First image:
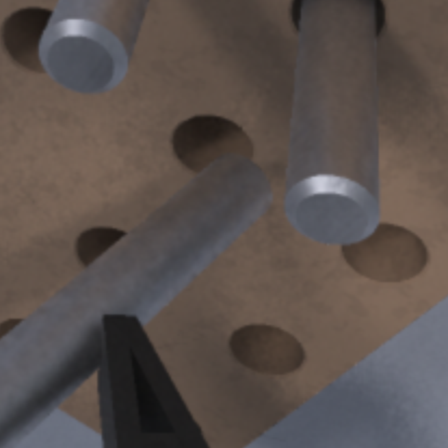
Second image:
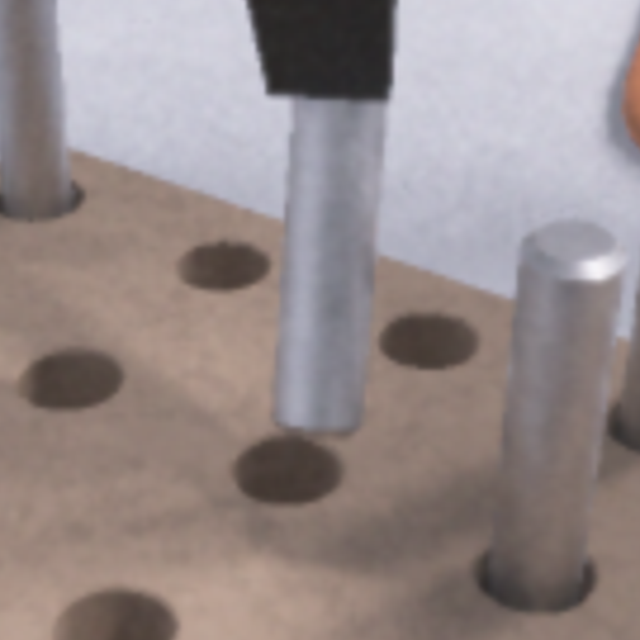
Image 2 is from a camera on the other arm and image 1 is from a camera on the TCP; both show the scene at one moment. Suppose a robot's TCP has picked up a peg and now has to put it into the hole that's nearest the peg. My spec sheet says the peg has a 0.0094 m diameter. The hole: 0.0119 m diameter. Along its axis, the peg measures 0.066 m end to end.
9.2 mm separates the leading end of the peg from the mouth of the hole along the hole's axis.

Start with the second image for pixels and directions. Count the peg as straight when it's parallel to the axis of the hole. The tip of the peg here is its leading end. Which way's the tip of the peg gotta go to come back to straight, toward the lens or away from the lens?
Away
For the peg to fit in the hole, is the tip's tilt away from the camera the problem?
No
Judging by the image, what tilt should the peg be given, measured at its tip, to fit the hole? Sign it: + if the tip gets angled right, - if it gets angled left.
4°
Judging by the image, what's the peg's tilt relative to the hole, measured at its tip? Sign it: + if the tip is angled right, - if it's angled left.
-4°
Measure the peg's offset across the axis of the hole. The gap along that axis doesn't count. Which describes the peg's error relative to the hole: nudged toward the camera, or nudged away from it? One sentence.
It's nudged toward the camera.
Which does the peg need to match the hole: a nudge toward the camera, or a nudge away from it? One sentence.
It needs a nudge away from the camera.
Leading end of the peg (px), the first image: x=247, y=179
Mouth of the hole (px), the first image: x=212, y=148
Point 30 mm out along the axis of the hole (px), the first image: x=183, y=303
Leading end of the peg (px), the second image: x=316, y=432
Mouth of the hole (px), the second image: x=286, y=468
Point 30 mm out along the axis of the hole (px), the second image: x=287, y=225
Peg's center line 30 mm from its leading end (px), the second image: x=337, y=134
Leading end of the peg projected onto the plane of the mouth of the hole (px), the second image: x=315, y=502
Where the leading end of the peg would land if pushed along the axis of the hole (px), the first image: x=252, y=137
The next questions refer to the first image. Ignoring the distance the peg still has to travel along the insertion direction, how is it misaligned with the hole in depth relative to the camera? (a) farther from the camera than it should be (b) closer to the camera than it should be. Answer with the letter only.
b
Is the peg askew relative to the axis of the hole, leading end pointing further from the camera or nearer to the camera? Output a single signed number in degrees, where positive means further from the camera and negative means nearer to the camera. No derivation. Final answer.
1
